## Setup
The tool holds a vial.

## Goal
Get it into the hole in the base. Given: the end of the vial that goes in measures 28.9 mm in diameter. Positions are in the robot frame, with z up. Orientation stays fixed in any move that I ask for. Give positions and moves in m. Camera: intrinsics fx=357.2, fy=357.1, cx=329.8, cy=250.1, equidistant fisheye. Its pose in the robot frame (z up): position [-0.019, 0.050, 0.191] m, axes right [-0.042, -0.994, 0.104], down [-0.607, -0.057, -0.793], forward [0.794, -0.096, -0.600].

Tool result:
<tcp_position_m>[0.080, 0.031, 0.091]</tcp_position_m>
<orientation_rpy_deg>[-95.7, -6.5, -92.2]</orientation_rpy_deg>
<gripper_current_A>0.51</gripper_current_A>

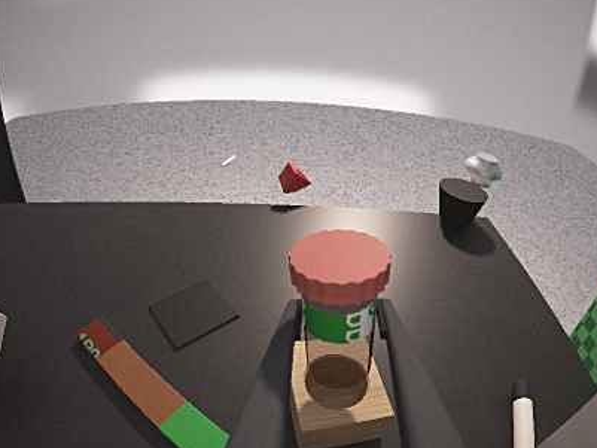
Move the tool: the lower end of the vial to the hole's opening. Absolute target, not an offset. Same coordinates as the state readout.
[0.080, 0.030, 0.077]
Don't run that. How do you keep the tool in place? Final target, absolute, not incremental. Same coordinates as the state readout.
[0.080, 0.031, 0.091]
